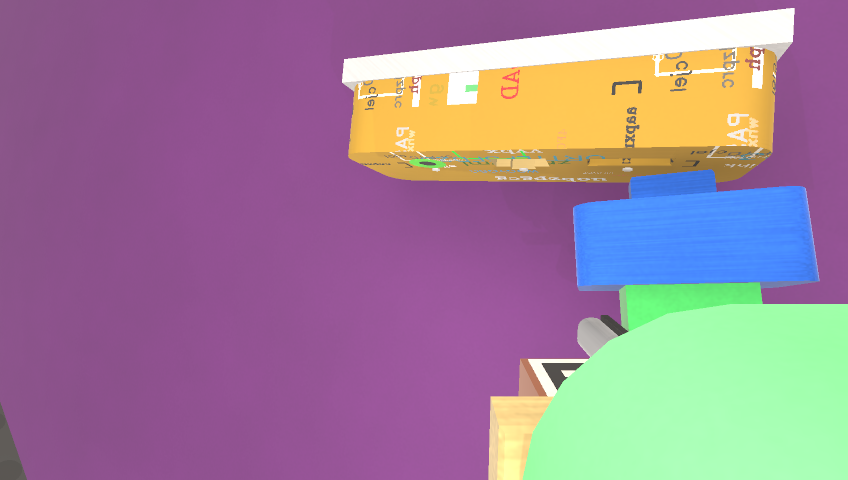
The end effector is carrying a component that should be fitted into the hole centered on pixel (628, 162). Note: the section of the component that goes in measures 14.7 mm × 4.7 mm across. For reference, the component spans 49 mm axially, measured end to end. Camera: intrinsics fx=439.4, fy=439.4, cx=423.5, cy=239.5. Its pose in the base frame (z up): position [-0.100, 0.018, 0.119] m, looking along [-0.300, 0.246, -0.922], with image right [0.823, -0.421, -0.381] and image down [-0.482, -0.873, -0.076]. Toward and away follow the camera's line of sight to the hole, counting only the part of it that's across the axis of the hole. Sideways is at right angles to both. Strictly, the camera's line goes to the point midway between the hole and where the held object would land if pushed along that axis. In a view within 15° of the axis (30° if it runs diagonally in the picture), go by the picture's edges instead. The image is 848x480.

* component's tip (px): (668, 176)
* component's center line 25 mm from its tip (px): (680, 300)
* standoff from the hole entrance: 2.3 mm
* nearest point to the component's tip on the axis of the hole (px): (628, 173)
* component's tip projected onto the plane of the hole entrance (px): (669, 165)
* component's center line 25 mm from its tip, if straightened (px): (661, 300)
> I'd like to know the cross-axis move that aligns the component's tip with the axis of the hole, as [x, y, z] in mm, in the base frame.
[-6.4, 4.1, 2.8]
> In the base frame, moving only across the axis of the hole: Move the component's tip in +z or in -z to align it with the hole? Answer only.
+z
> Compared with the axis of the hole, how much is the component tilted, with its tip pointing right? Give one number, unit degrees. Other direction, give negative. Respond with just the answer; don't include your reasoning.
-7
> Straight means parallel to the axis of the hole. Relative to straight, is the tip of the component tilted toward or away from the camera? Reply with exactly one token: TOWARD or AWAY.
AWAY
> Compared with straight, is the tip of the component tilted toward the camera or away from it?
The tip is tilted 4° away from the camera.
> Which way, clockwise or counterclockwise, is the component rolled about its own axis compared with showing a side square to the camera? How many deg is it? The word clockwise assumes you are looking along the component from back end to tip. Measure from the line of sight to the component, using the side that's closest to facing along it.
clockwise, 10°
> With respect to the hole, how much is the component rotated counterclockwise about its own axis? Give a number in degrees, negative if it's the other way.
-2
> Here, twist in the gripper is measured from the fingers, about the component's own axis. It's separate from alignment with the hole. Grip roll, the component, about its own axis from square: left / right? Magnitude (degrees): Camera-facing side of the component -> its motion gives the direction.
left, 20°
